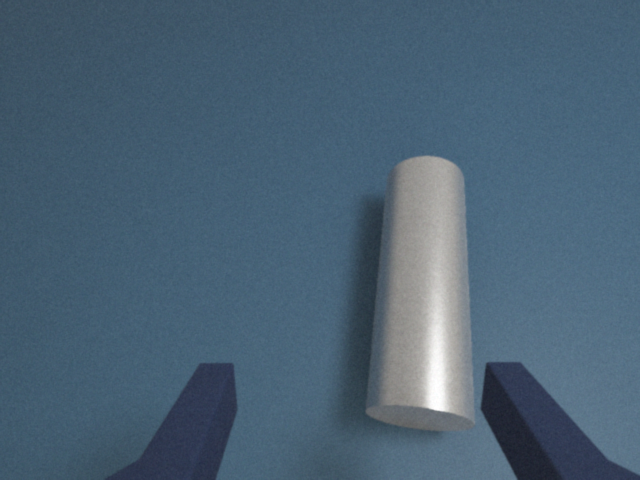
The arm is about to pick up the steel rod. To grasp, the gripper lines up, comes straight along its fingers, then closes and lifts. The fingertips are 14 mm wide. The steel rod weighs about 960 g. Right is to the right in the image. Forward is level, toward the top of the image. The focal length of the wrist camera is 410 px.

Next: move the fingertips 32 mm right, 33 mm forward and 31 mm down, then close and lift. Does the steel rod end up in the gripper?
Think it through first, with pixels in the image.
Open fingertips: (353, 311) and (528, 310)
Their height above the table: 41 mm
Way in: clear.
The fingers overlap it by 2 mm from their tips.
They meet a corner or a slope.
That's too steep for friction to hold.
Answer: No
